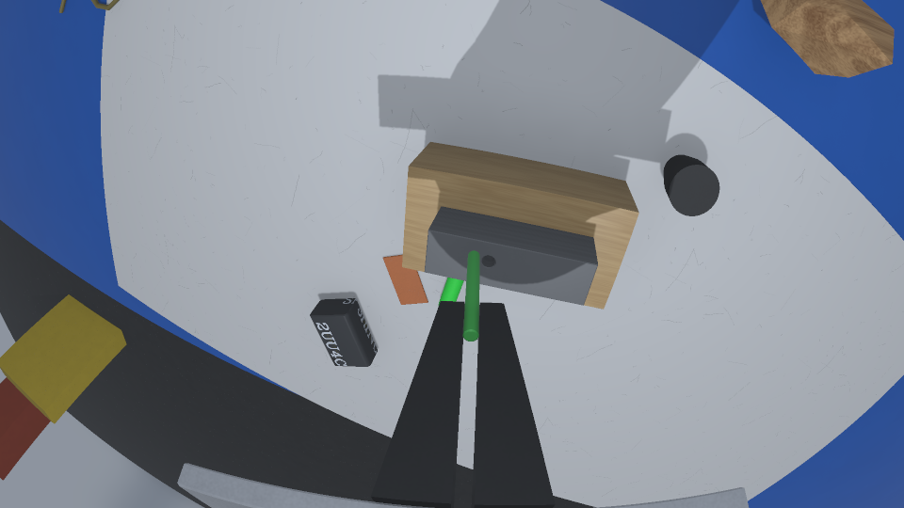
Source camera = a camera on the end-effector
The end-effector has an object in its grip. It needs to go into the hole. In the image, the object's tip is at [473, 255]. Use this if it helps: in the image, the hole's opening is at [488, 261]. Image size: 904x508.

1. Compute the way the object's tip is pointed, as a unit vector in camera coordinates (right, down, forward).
[0.06, -0.47, 0.88]

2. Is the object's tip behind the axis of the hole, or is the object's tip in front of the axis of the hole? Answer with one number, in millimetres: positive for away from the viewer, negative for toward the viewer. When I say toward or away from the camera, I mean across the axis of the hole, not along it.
-3.7

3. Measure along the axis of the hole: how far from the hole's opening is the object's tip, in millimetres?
4.2 mm

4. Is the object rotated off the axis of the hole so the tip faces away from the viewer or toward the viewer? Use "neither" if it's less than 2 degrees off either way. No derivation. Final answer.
Away

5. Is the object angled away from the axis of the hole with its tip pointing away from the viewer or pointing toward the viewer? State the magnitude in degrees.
Away, 4.8 degrees

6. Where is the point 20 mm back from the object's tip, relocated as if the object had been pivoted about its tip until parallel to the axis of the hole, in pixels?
[463, 287]

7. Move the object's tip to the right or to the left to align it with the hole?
Right

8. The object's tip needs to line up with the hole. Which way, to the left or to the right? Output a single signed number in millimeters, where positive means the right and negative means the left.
5.8

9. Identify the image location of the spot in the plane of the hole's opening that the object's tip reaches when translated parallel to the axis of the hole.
[475, 249]

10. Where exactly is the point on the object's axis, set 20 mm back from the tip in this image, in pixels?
[472, 285]

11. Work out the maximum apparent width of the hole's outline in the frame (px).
14 px

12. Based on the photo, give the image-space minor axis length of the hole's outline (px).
12 px

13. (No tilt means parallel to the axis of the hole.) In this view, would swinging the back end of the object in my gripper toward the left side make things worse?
No

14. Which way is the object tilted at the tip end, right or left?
Left
